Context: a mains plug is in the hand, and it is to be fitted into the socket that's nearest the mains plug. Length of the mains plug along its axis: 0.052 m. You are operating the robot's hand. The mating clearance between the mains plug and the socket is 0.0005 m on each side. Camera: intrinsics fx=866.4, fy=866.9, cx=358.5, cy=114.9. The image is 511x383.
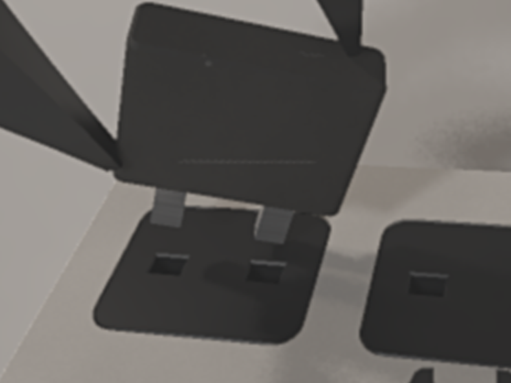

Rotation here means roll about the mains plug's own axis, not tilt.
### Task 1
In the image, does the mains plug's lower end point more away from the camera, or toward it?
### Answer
away
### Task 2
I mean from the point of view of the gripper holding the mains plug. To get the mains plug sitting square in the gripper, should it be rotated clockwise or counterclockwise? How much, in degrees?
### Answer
16 degrees counterclockwise
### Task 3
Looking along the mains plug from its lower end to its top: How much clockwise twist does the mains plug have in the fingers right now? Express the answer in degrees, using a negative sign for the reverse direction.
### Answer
-16
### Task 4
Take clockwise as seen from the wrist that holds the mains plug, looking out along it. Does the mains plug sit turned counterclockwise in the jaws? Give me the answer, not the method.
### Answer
no
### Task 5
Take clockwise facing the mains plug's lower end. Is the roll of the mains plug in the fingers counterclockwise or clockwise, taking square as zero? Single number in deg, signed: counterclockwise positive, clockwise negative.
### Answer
16
